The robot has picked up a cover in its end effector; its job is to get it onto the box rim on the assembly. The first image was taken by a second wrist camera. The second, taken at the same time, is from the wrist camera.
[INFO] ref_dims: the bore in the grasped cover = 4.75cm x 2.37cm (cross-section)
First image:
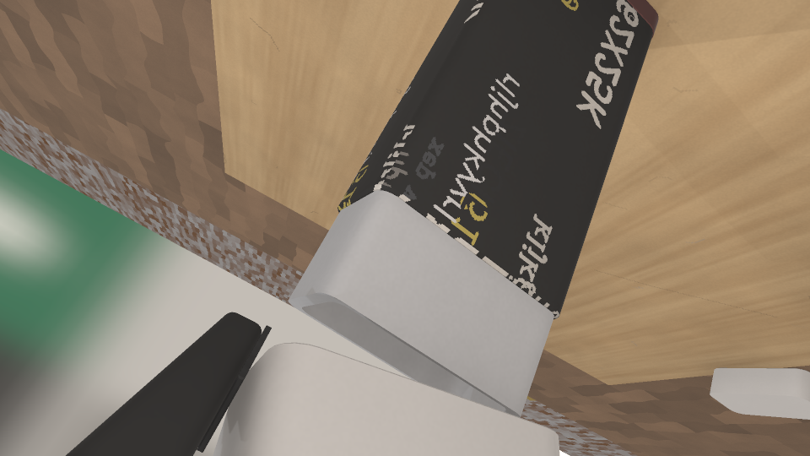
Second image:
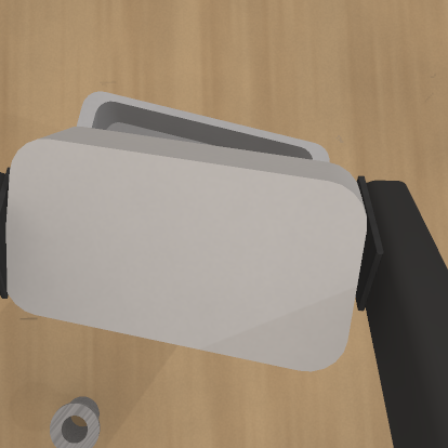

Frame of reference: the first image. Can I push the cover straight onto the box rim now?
Not yet. Swing the cover's tail end 16° left and 14° away from the camera, pivoting on its leading end. Roll it 6° clockwise, as seen from its tail end. Shift the cover 3.2 mm left and 8.8 mm away from the camera. Then push it straight on.
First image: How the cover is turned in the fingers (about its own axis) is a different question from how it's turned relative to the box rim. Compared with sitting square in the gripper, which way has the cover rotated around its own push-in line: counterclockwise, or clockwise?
It has rotated clockwise, by 5 degrees.
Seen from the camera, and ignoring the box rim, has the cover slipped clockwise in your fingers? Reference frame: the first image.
Yes
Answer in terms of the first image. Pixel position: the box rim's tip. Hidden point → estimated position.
(403, 359)
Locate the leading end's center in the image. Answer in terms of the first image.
(398, 413)
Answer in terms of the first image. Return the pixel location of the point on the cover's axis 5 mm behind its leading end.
(394, 444)
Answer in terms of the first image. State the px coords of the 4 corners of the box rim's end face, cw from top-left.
(283, 301), (325, 290), (527, 419), (458, 408)
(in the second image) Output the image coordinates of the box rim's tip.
(194, 176)
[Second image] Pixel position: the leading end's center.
(191, 225)
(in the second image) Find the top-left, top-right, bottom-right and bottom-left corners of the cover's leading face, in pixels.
(51, 121), (366, 167), (338, 334), (39, 275)
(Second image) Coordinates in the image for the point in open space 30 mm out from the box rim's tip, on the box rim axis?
(203, 151)
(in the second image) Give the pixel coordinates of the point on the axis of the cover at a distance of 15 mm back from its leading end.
(171, 252)
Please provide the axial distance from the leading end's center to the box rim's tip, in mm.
10.4 mm
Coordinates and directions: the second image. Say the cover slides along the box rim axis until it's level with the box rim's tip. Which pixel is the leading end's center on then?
(188, 227)
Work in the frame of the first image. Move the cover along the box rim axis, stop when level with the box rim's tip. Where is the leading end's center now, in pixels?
(423, 356)
